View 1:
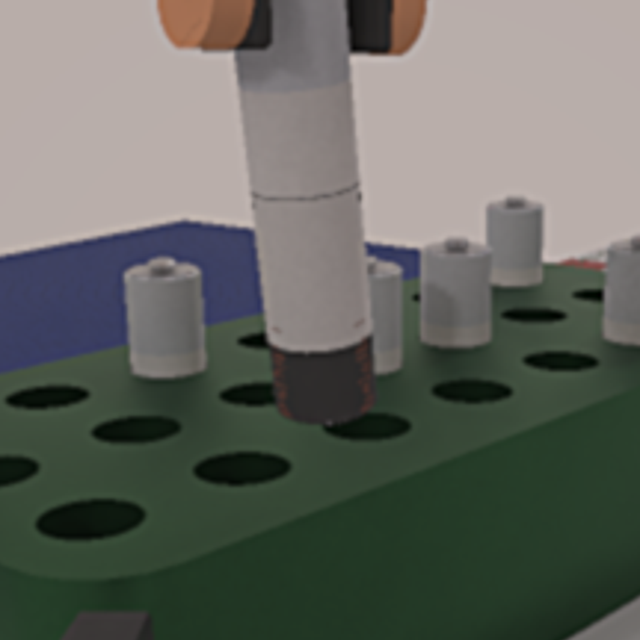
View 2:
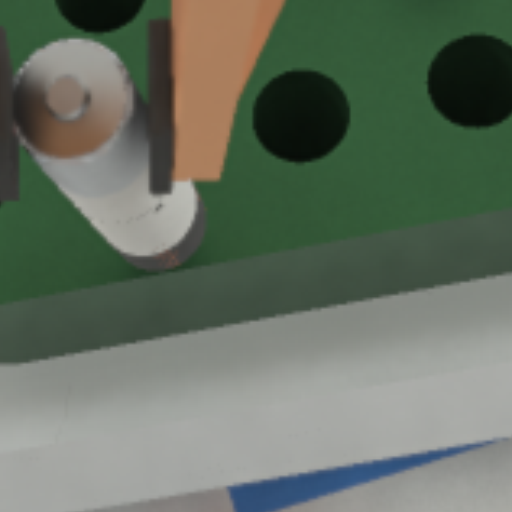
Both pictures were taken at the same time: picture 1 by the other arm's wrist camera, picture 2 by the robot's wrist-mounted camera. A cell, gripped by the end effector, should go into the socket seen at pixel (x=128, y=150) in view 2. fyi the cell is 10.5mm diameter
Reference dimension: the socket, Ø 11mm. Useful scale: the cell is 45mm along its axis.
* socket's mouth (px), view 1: [242, 468]
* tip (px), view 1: [327, 405]
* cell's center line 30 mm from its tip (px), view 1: [298, 113]
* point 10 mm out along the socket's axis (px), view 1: [238, 382]
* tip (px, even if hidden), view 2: [158, 223]
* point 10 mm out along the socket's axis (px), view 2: [122, 119]
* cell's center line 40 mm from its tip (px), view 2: [79, 115]
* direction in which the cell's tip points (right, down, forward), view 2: [0.24, 0.05, 0.97]
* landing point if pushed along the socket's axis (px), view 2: [162, 246]
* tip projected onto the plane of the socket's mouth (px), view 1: [329, 490]
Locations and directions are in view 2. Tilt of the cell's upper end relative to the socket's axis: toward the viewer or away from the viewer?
toward
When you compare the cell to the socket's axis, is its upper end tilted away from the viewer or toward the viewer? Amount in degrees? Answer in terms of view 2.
toward, 2°
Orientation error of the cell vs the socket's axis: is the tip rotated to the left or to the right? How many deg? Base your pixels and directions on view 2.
right, 7°
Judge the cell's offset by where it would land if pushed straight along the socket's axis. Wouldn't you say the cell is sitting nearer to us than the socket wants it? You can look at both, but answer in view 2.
Yes
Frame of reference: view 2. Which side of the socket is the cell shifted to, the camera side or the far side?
The camera side, 12.0 mm.
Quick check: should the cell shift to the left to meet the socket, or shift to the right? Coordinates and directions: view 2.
It should shift to the left.
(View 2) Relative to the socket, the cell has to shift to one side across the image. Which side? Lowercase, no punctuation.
left
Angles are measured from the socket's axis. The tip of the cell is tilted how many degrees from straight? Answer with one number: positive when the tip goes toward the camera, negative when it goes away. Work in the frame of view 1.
-6°
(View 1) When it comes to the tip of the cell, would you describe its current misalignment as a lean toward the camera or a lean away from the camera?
Away
